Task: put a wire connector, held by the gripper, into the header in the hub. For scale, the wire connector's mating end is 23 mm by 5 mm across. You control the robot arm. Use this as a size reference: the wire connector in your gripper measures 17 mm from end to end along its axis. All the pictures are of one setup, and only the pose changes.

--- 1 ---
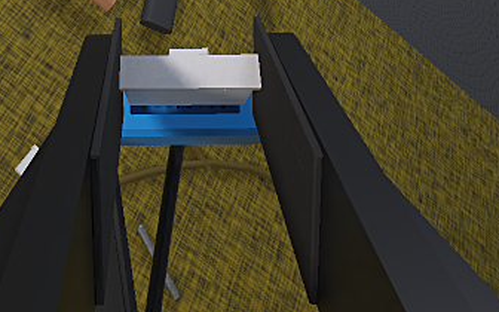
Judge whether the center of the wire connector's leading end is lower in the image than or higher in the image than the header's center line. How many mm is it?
0.0 mm

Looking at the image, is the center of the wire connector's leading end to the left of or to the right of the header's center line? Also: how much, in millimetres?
0.0 mm
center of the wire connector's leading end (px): [186, 92]
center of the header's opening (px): [184, 100]
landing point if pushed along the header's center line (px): [184, 100]

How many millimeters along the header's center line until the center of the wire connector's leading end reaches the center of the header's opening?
Unclear when looking along the axis: probably 2 to 16 mm. A side view would settle it.

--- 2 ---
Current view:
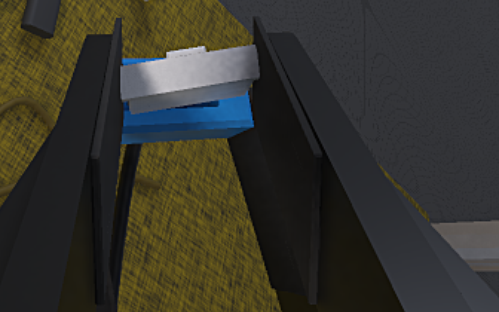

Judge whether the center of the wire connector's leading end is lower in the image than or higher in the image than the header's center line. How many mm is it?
lower, 0.4 mm

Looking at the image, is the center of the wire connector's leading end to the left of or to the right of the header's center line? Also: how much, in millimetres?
right, 2.9 mm
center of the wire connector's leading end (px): [186, 92]
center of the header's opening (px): [165, 95]
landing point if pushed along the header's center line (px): [178, 98]
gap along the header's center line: 5.7 mm

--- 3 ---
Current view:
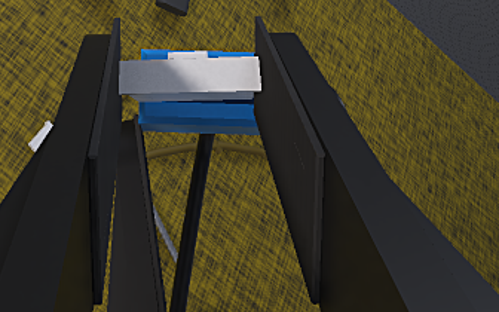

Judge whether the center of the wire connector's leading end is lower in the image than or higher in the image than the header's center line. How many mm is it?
0.0 mm

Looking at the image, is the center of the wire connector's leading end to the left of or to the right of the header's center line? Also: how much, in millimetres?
left, 5.7 mm
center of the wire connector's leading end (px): [194, 87]
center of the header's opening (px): [221, 89]
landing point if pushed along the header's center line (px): [193, 89]

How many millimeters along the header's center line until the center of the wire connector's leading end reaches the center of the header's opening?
Unclear when looking along the axis: probably 0 to 9 mm. A side view would settle it.

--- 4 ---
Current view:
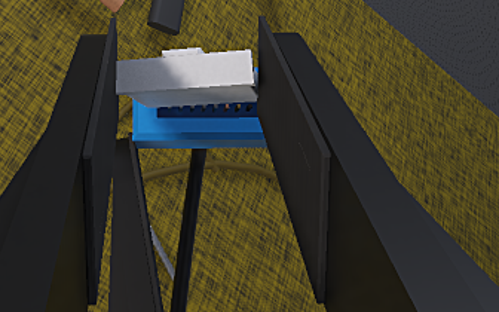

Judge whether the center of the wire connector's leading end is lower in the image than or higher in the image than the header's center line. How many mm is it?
higher, 0.5 mm

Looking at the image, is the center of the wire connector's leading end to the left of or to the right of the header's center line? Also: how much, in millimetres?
left, 2.4 mm
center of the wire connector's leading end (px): [202, 91]
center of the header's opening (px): [210, 104]
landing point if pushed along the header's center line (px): [199, 102]

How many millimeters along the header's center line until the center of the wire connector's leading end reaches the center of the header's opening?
Unclear when looking along the axis: probably 4 to 17 mm. A side view would settle it.
